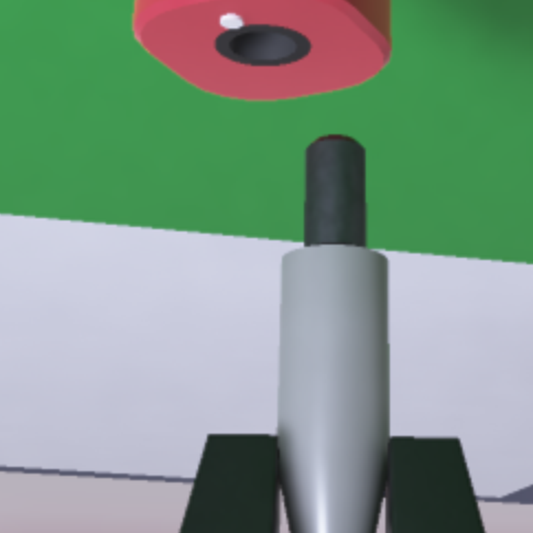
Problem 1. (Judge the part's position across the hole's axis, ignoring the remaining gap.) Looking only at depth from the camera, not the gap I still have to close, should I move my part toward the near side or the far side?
Toward the near side.
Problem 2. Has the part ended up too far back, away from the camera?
Yes
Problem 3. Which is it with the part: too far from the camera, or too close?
Too far from the camera, 3 mm.
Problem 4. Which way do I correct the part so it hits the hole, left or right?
left
